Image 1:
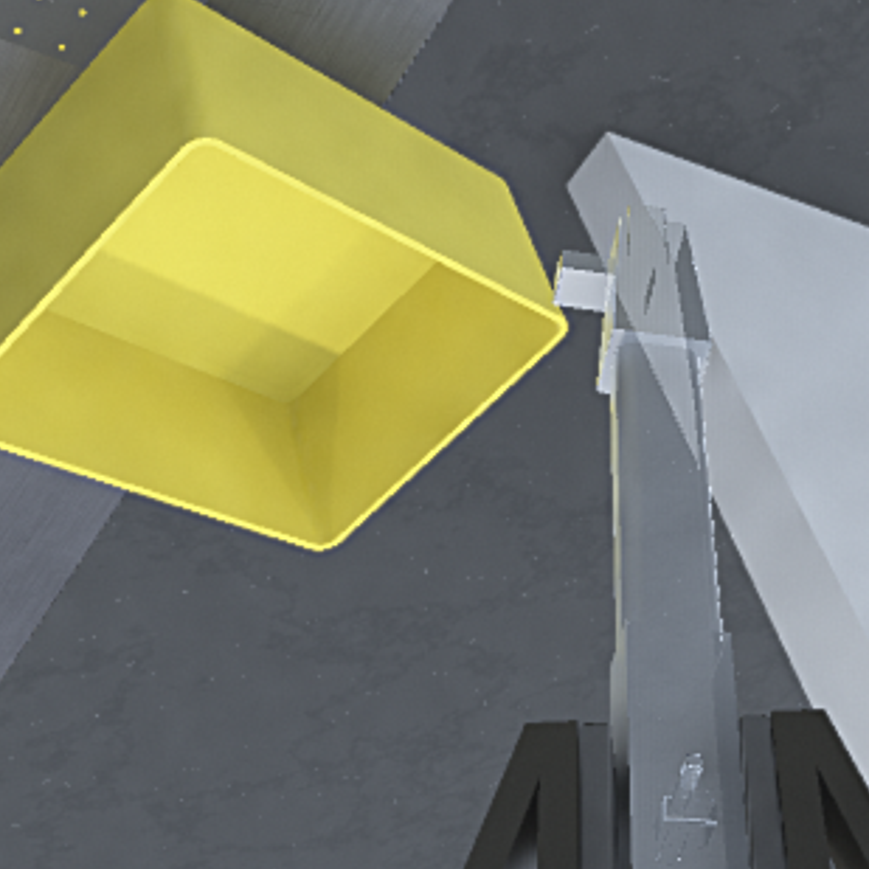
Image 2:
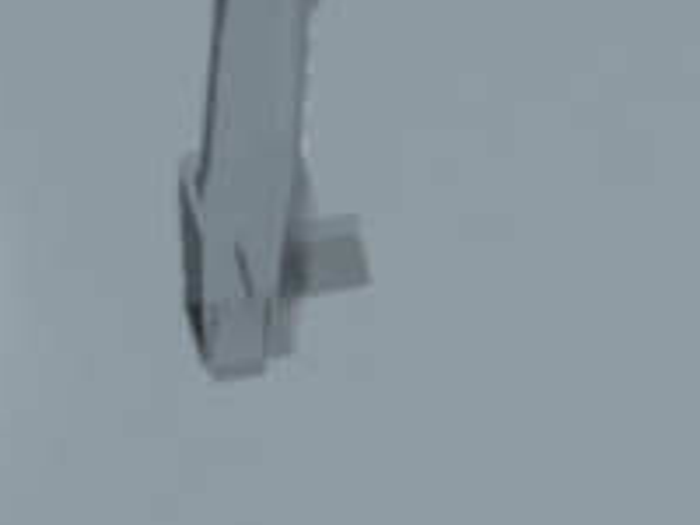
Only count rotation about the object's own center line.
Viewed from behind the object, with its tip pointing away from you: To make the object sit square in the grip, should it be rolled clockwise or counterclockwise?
Counterclockwise
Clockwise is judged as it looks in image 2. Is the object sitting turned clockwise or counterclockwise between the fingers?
Counterclockwise
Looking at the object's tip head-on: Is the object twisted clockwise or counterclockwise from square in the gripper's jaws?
Counterclockwise
